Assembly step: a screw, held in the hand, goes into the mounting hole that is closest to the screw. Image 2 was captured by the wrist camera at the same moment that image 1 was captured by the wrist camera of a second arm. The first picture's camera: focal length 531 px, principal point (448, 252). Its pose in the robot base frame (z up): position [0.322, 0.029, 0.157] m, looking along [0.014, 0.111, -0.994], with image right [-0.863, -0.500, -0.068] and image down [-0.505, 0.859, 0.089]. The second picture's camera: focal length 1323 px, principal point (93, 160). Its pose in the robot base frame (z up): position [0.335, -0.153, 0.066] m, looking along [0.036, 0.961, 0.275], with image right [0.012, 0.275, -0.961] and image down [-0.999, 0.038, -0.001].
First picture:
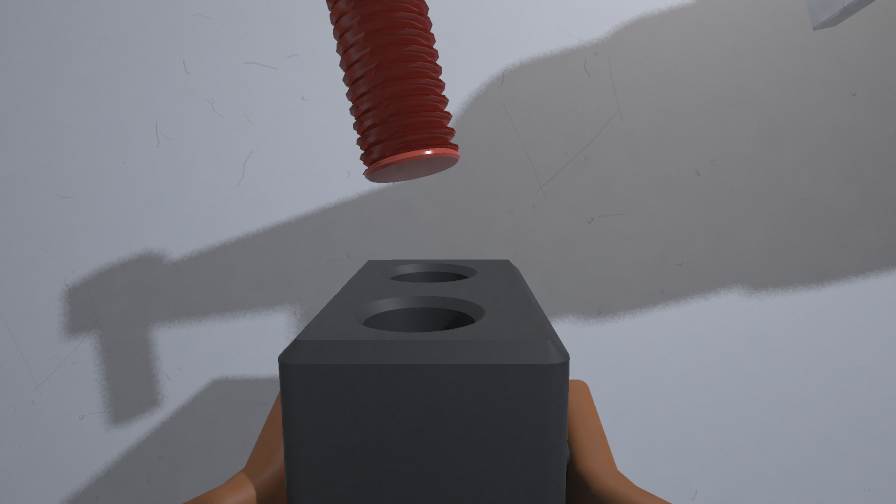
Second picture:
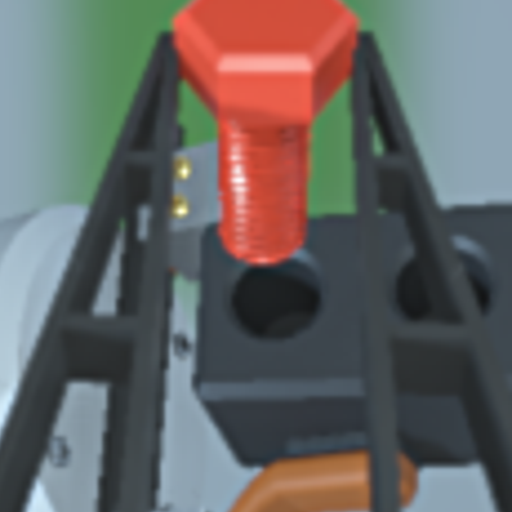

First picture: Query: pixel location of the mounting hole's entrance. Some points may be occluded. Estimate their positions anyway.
(419, 311)
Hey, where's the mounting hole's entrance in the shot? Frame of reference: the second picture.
(274, 292)
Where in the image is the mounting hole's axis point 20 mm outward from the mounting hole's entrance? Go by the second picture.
(246, 225)
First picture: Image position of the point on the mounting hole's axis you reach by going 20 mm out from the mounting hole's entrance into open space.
(416, 143)
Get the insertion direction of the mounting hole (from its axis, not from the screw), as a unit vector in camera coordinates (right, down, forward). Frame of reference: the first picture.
[0.01, 0.99, 0.16]
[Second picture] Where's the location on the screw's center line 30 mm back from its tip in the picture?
(264, 70)
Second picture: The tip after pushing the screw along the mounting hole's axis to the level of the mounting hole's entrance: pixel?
(285, 288)
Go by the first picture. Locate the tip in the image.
(413, 170)
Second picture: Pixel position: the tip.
(262, 232)
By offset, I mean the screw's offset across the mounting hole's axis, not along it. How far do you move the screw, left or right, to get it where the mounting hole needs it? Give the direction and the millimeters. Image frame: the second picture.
1.7 mm left
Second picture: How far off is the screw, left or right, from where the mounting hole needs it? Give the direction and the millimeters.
1.7 mm right
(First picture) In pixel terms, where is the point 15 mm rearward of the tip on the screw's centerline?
(387, 49)
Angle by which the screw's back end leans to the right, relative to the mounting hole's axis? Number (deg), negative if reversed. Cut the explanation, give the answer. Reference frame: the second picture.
15.0
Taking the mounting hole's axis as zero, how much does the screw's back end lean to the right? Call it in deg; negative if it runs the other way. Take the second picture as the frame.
15.0
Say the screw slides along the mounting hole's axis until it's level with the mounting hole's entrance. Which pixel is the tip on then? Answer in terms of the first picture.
(415, 308)
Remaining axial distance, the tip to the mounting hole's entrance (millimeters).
16.9 mm
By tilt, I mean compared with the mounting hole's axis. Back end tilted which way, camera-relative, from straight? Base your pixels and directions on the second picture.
Away from the camera.
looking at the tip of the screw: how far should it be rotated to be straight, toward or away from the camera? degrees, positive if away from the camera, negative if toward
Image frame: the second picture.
+7.5°
